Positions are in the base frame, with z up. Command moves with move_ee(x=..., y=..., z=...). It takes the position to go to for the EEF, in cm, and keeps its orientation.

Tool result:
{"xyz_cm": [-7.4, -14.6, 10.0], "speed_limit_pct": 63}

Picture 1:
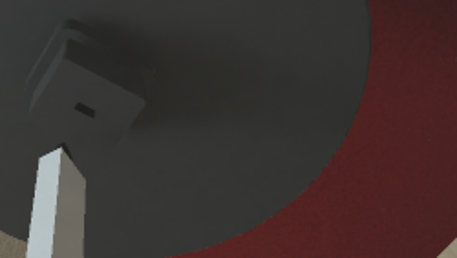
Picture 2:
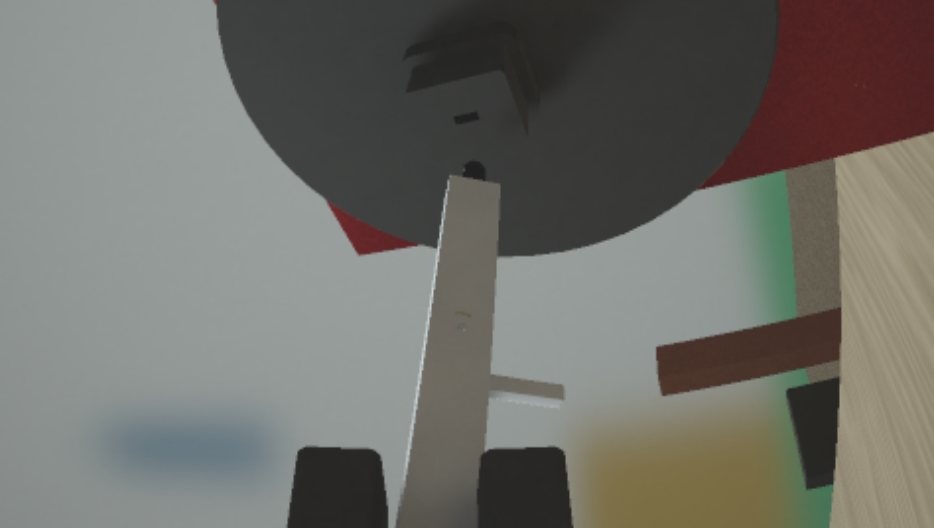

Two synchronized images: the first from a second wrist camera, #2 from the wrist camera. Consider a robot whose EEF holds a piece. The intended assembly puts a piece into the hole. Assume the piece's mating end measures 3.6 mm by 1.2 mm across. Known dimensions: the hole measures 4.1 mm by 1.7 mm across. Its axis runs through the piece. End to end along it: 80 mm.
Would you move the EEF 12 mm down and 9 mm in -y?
move_ee(x=-7.4, y=-15.5, z=8.8)
